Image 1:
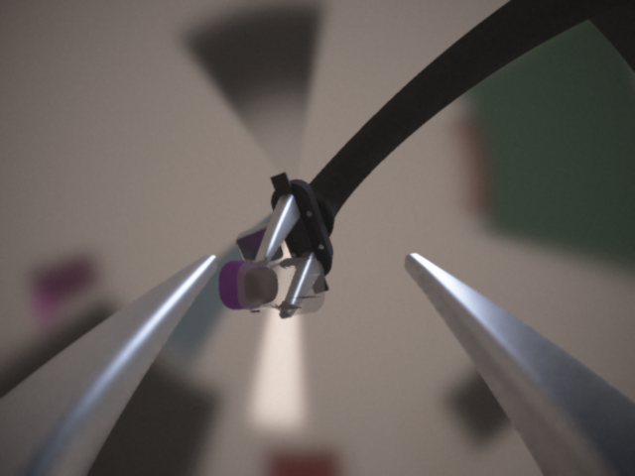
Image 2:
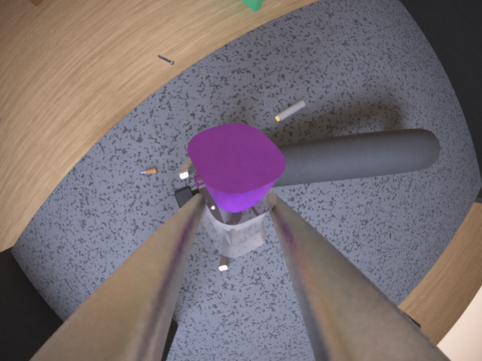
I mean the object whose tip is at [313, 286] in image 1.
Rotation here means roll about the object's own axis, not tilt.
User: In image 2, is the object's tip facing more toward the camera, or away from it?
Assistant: Away
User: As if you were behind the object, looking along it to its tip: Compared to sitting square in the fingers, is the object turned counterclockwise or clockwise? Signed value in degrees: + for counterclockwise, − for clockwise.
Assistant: 28
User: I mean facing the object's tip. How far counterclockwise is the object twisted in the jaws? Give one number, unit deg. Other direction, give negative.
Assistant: -28
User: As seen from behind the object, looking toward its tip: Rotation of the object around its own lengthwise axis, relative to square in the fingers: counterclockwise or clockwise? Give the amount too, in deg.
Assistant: Counterclockwise, 28°
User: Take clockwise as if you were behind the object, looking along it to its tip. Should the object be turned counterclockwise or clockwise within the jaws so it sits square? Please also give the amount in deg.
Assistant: Clockwise, 28°
